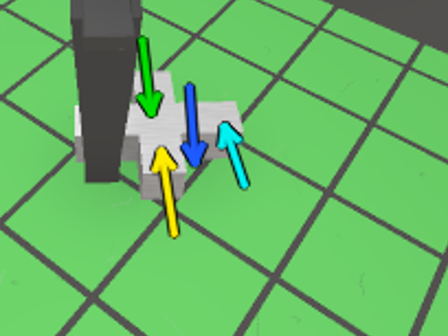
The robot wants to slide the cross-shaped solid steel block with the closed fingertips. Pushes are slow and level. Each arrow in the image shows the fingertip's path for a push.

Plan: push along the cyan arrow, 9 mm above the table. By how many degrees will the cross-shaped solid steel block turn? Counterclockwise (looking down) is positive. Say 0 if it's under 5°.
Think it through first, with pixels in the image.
The push goes from (244, 185) to (224, 126).
In the image, it goes mostly up.
The center of mass is at (156, 131).
The push's line passes right of the center of mass.
Pushing up, right of the center of mass, turns it counterclockwise.
Answer: 25
